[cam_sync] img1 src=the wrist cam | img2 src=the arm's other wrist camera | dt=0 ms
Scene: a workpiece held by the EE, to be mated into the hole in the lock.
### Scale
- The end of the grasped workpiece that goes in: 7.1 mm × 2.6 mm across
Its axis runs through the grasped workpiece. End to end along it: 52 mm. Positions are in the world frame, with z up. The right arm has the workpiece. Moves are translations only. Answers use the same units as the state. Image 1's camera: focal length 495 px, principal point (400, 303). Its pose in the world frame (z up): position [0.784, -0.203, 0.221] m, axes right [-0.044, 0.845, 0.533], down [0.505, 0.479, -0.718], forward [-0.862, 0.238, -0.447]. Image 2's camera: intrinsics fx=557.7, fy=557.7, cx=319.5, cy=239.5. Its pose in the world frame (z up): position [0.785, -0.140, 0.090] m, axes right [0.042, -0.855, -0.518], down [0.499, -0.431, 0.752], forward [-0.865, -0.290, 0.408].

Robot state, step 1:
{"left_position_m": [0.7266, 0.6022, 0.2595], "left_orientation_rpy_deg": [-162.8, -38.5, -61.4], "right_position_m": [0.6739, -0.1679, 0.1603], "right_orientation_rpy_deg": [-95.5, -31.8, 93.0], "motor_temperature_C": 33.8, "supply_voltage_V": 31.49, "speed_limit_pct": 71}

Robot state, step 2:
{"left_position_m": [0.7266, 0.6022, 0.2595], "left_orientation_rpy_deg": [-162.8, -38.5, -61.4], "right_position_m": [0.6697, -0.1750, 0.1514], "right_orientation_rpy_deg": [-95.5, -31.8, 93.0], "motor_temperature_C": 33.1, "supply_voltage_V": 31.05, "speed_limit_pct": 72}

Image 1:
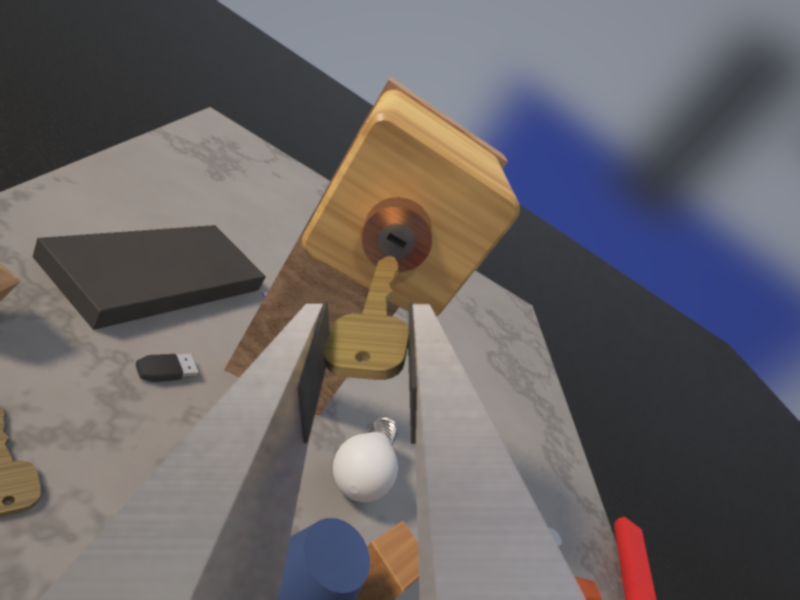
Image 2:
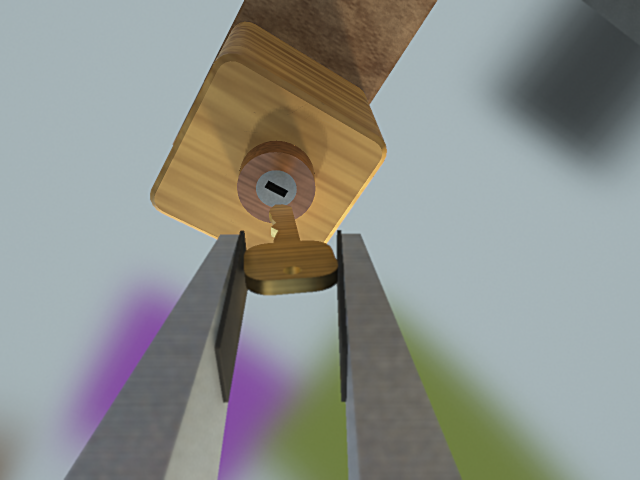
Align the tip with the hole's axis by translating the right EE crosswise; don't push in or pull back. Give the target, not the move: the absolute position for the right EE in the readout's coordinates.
[0.6697, -0.1742, 0.1524]

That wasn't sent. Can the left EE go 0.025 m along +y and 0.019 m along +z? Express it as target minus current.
[0.0000, 0.0250, 0.0190]
